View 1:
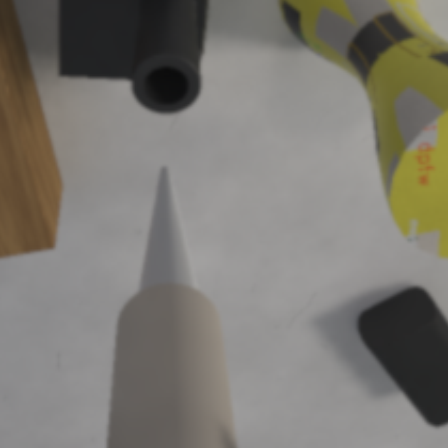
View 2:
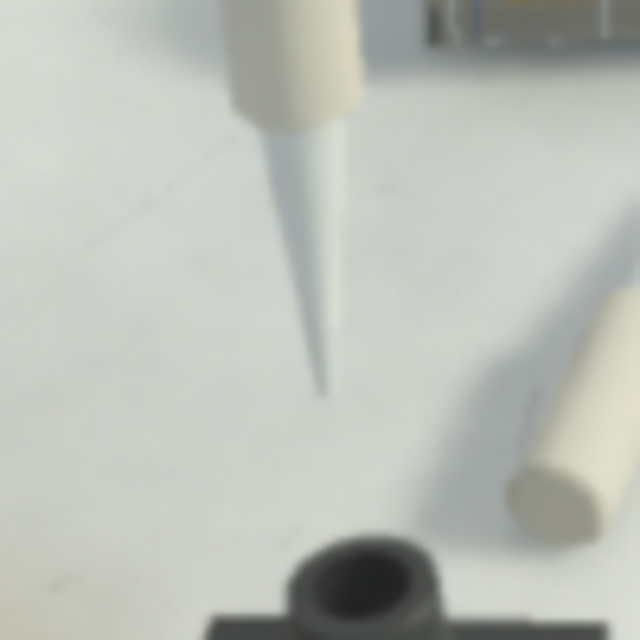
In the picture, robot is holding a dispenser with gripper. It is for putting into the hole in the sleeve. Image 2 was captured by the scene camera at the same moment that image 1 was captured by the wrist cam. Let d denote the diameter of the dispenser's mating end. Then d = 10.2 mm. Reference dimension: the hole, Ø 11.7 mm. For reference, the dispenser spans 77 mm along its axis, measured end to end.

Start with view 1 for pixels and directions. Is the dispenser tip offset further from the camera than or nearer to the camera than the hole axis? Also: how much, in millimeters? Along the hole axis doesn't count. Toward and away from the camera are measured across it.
0 mm
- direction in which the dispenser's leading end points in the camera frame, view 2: [0.04, 0.92, 0.40]

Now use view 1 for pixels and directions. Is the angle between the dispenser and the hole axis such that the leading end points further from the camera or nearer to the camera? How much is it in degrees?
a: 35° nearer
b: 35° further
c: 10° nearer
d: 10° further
d
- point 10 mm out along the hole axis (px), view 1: (165, 110)
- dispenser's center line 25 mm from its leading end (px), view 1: (167, 260)
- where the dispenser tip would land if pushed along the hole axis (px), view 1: (166, 85)
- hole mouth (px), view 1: (166, 85)
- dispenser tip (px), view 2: (326, 393)
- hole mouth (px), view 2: (361, 585)
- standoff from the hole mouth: 29 mm
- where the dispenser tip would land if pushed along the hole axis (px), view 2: (361, 585)
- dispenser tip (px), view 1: (165, 170)
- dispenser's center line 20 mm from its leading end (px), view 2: (310, 238)
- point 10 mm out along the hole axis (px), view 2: (349, 521)

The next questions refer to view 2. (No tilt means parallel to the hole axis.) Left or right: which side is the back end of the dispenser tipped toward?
Right

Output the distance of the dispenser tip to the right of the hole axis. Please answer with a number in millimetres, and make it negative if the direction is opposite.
0
